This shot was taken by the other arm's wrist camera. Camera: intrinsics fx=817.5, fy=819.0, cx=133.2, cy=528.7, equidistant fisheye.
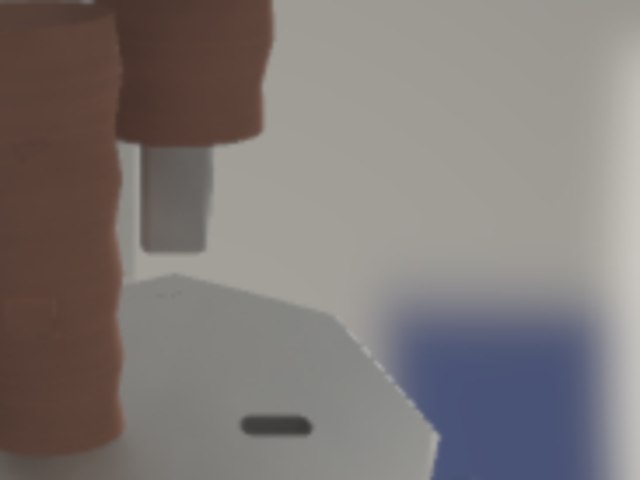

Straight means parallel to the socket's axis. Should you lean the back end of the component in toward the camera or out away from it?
away
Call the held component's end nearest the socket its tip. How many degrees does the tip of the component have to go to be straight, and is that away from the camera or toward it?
4°, toward the camera
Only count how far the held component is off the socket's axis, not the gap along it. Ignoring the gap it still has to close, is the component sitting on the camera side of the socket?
No
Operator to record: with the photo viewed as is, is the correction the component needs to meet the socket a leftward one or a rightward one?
Rightward
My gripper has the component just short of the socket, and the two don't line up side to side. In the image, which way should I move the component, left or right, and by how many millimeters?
Right, 14 mm
